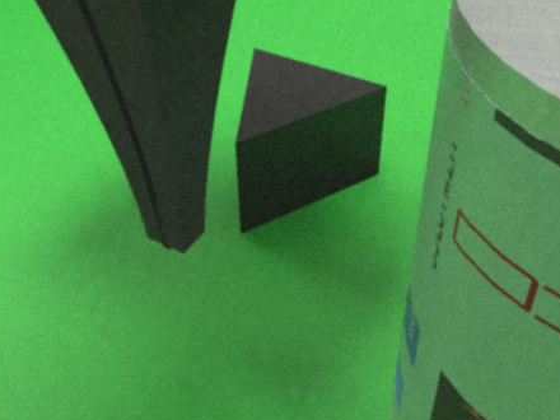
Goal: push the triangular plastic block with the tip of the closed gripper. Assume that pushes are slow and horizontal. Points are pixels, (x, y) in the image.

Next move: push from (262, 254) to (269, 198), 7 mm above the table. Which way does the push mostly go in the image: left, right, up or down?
up

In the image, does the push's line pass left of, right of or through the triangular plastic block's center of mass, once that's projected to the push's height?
Left of it

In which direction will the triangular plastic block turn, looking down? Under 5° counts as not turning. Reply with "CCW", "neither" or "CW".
CW
